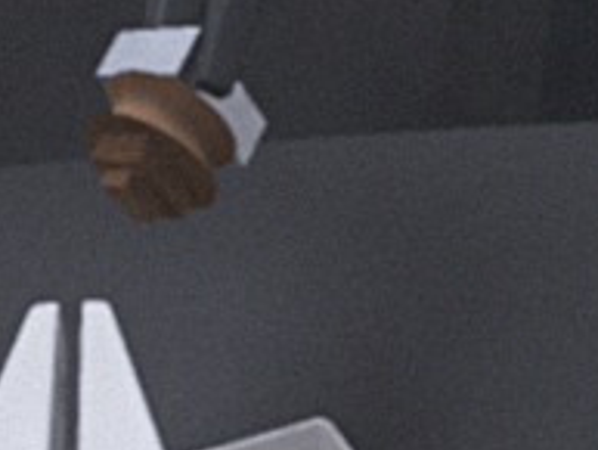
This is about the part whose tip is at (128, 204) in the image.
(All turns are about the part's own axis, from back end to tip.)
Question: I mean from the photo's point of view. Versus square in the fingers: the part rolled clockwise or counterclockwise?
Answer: clockwise

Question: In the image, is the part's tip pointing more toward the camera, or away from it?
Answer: toward
